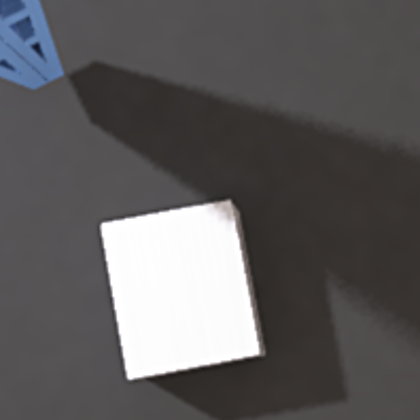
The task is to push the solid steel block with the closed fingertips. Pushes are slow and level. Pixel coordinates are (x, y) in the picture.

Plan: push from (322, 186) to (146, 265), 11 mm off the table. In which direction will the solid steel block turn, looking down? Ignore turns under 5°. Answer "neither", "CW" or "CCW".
CCW
